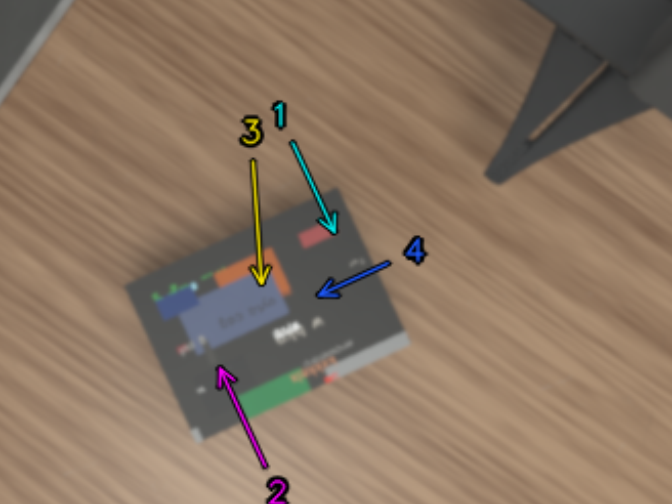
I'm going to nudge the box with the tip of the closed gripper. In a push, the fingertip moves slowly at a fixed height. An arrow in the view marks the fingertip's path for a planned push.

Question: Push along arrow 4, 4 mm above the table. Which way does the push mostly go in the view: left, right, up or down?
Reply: left

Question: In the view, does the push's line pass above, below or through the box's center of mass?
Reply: Through it

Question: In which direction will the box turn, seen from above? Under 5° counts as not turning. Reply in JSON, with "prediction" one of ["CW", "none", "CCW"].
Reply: {"prediction": "none"}
